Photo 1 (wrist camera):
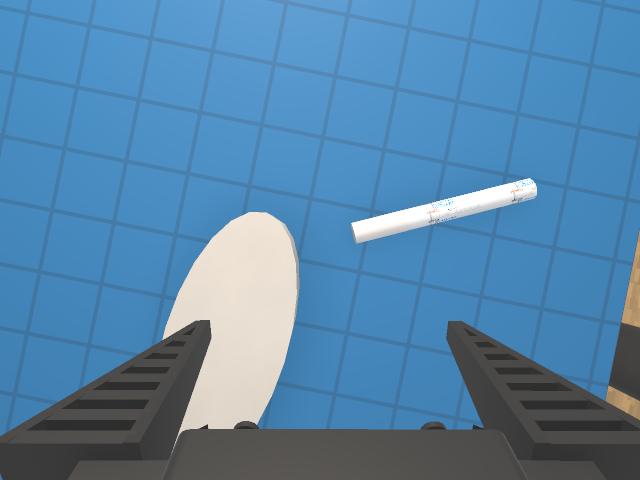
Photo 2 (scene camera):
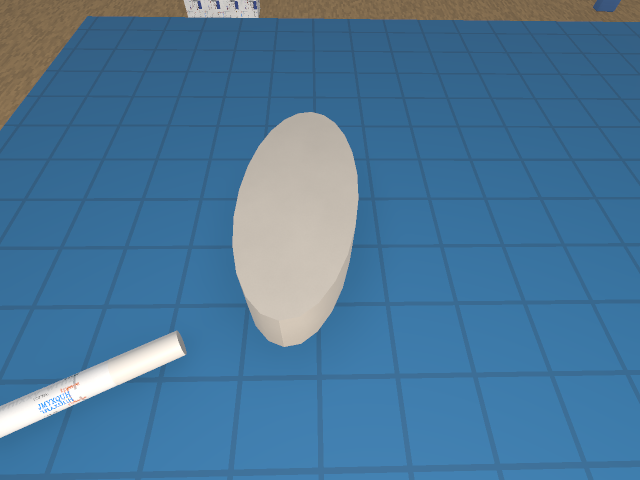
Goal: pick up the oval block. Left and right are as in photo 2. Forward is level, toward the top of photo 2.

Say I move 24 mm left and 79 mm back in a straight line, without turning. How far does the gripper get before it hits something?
All the way
